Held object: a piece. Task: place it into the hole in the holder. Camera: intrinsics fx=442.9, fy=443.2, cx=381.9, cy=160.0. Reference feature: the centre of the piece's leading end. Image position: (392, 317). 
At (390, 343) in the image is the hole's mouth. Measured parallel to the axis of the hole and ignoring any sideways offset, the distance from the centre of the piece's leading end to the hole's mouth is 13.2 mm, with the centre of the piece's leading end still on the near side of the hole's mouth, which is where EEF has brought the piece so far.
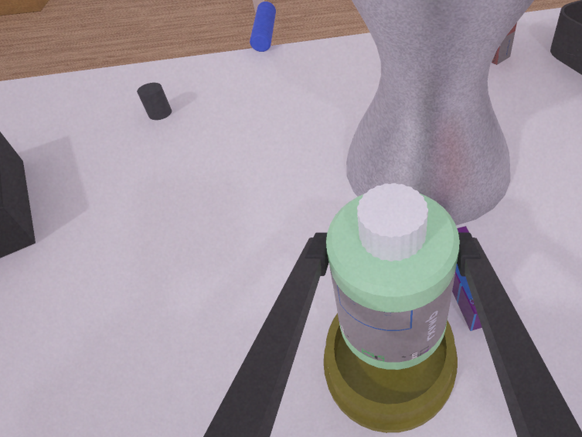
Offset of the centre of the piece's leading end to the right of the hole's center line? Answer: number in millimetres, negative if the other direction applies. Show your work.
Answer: Bottom at (392, 317), hole at (390, 343)
Gap along the axis ≈ 13.2 mm
Pushed straight in, it lands at (392, 332)
Its miss has a component of 2.8 px to the right
Scale that way ≈ 2.34 px/mm
Offset = 2.8 / 2.34 = 1.2 mm
Answer: 1.2

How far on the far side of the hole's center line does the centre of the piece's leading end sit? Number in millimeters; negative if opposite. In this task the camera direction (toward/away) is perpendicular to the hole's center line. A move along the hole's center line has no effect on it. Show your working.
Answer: Bottom at (392, 317), hole at (390, 343)
Gap along the axis ≈ 13.2 mm
Pushed straight in, it lands at (392, 332)
Its miss has a component of 11.0 px further from the camera
Scale that way ≈ 2.28 px/mm
Offset = 11.0 / 2.28 = 4.8 mm
Answer: 4.8

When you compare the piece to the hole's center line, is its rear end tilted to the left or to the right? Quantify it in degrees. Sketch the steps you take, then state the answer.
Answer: Bottom at (392, 317)
50 mm back along its center line: (392, 243)
If it were straight, that would be at (392, 243)
The difference has a component of 0.0 px to the left
At about 2.99 px/mm, that's 0.0 / 2.99 = 0.0 mm
Its rear end leans asin(0.0 / 50) = 0° that way
Answer: 0°
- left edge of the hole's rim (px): (334, 343)
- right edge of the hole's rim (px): (446, 343)
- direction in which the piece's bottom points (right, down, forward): [0.02, 0.73, 0.68]
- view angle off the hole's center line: 25°
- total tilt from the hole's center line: 0°
